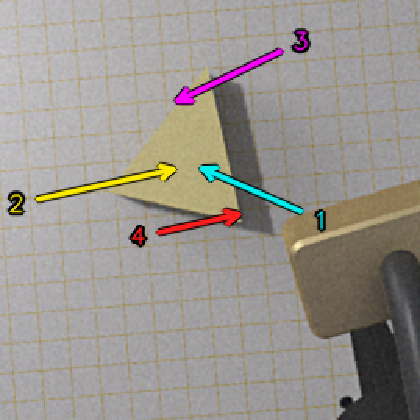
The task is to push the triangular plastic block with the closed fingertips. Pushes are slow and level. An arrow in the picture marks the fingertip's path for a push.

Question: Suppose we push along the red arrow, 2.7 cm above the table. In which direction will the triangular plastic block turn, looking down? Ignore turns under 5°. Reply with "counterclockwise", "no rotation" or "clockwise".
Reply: counterclockwise
